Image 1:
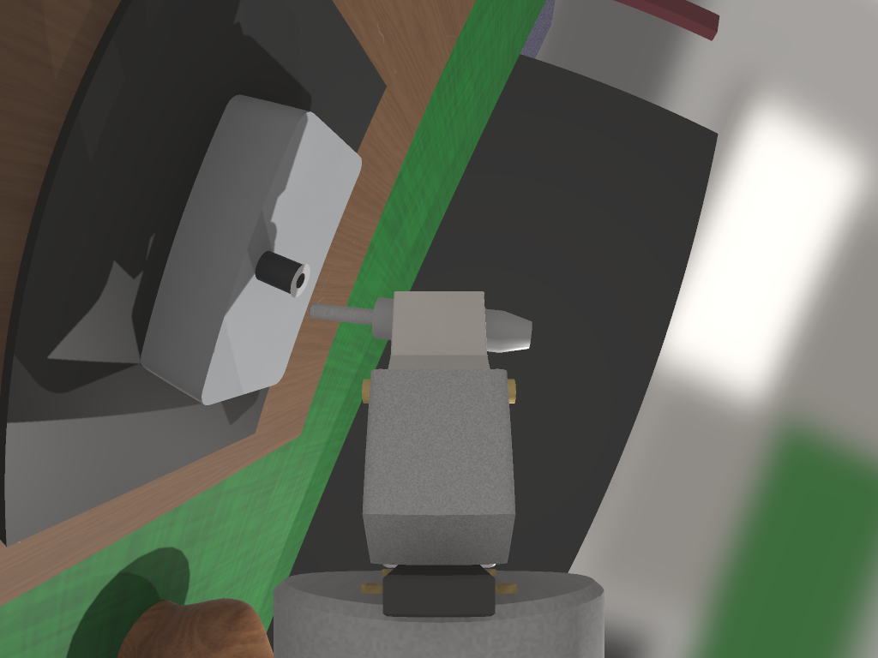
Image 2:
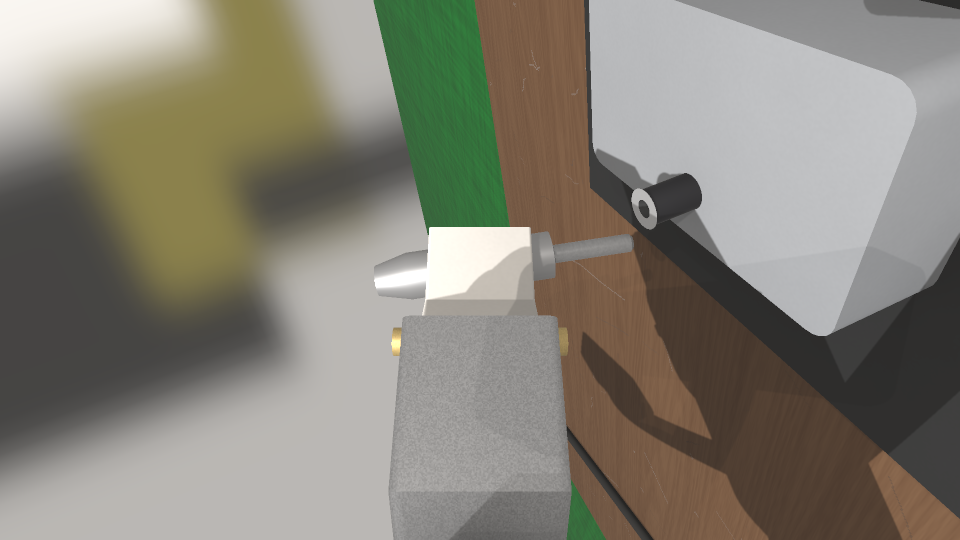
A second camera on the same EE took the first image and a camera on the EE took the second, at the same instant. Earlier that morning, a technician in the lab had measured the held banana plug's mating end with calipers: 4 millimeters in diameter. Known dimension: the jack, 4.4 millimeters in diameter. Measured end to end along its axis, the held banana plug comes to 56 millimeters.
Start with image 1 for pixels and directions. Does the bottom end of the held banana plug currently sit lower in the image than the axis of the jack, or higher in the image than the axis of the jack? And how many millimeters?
Lower, 6.1 mm
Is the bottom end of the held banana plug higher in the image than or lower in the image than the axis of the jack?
Lower
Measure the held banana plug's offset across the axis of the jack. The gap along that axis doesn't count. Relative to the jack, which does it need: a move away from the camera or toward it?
away
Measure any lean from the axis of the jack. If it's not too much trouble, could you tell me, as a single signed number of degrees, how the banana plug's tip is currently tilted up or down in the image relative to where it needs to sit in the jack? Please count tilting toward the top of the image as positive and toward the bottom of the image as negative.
-16°
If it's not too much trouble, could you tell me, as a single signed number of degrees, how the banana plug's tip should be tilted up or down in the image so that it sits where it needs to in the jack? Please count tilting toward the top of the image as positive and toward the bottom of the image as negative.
+16°
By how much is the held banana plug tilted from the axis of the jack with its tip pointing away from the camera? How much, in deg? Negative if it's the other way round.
-1
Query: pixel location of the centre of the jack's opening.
[300, 280]
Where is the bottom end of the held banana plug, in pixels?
[310, 310]
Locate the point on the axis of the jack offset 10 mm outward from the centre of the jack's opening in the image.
[332, 294]
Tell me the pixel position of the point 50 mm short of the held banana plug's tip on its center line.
[505, 332]
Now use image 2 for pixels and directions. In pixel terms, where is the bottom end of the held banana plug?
[631, 242]
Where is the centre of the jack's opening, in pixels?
[644, 209]
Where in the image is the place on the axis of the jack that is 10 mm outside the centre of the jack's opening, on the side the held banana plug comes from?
[605, 224]
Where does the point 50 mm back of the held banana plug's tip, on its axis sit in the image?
[405, 276]
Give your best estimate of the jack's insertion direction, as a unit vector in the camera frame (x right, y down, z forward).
[0.92, -0.36, 0.18]
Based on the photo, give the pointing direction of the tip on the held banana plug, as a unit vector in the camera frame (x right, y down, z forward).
[0.99, -0.15, 0.01]
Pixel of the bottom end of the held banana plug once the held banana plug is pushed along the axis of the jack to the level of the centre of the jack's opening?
[658, 231]
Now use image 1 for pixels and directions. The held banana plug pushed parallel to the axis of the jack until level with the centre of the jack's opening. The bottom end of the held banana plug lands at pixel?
[288, 300]
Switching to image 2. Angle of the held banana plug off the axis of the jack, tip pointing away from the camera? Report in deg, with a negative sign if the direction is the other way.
-10
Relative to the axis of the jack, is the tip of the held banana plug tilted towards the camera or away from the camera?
Towards
